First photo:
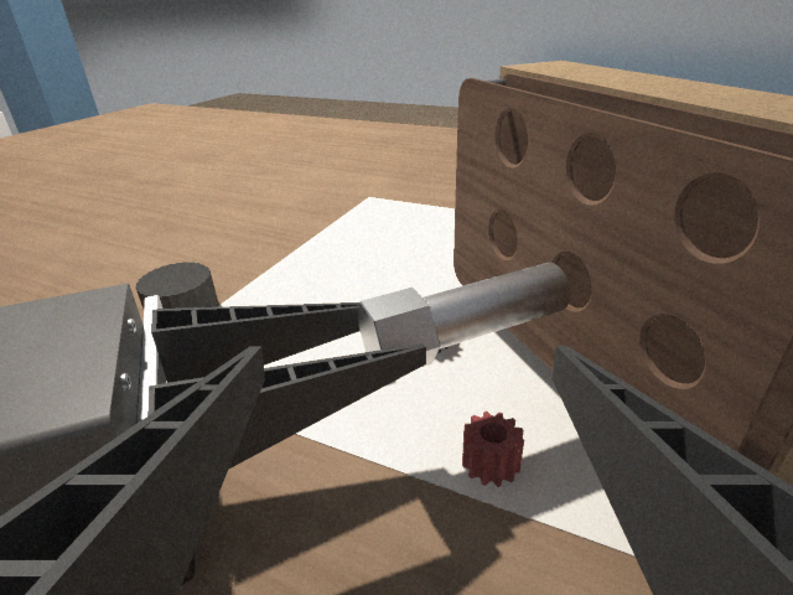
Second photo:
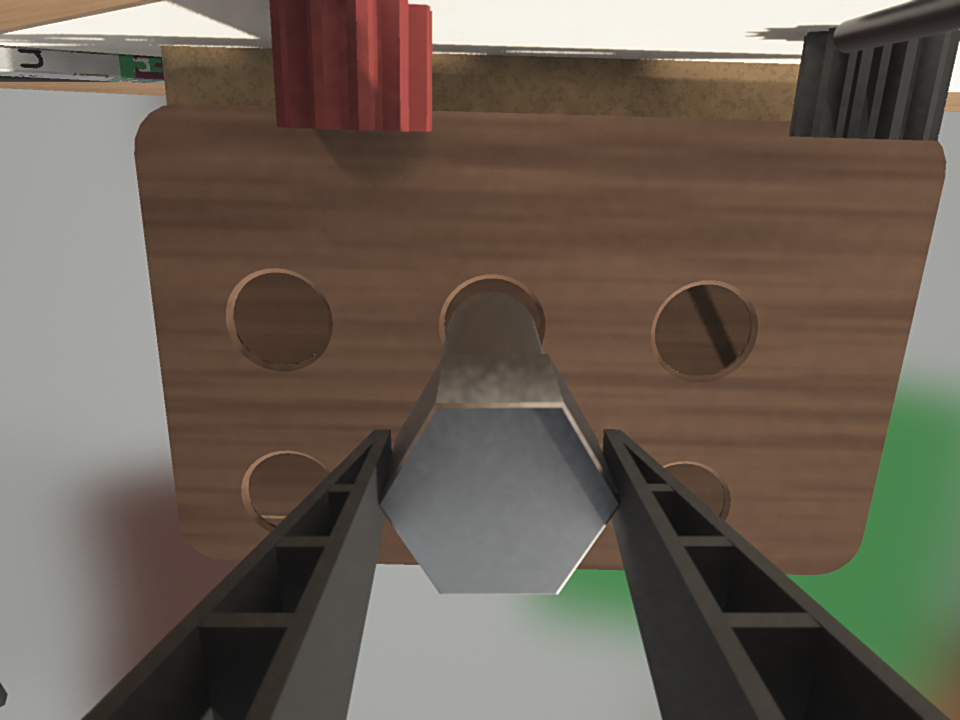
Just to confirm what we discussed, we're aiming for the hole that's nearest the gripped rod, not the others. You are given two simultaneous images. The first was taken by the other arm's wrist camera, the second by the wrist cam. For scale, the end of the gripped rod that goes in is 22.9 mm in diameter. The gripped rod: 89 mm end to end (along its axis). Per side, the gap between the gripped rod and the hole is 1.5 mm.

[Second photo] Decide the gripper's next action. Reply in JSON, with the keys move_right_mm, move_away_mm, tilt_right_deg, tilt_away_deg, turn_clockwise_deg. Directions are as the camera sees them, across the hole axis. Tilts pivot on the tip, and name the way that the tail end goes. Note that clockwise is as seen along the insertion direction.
{"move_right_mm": 0.3, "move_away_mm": 0.2, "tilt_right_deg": 0, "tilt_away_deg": 2, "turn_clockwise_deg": 0}
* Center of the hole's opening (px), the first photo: (569, 281)
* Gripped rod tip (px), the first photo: (553, 286)
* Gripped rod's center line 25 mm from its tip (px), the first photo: (506, 300)
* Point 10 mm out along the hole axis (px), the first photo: (551, 286)
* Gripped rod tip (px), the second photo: (491, 335)
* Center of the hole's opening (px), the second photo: (492, 326)
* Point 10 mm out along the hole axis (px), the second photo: (492, 337)
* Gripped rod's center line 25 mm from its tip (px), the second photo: (492, 364)
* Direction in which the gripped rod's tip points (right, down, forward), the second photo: [0.00, -0.29, 0.96]
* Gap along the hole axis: 0.0092 m
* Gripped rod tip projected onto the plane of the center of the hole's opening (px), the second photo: (491, 326)
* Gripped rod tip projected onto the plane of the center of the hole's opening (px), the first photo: (570, 282)
